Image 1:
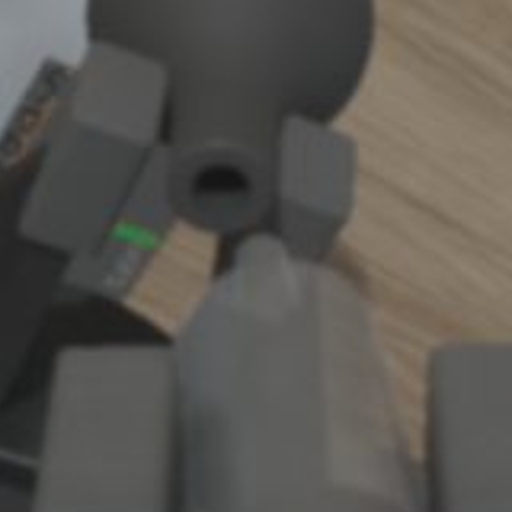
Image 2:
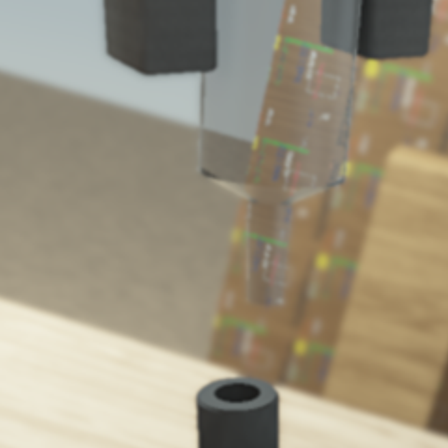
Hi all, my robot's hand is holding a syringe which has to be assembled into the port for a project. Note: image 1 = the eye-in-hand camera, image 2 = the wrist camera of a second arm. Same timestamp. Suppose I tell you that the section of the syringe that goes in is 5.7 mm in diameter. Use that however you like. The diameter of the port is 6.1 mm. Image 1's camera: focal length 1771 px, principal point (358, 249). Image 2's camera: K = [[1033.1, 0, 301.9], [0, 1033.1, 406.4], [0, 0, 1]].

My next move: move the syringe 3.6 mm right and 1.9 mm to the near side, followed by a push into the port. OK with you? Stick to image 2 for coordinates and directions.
No. That move goes the wrong way. Swing the syringe's back end 4° left and 5° to the near side, pivoting on its tip. Move the syringe 3.6 mm left and 1.9 mm to the near side. Then slide it straight in.
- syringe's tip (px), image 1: (260, 256)
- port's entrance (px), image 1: (220, 190)
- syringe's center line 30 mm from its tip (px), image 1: (293, 450)
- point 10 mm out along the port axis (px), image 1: (217, 247)
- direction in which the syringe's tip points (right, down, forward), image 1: [-0.13, -0.51, 0.85]
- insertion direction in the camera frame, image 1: [-0.03, -0.56, 0.83]
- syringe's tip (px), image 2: (264, 301)
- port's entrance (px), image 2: (237, 392)
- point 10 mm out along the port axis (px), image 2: (235, 320)
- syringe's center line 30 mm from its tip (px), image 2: (279, 50)
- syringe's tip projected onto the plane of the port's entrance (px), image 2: (265, 386)
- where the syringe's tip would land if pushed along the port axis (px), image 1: (262, 188)
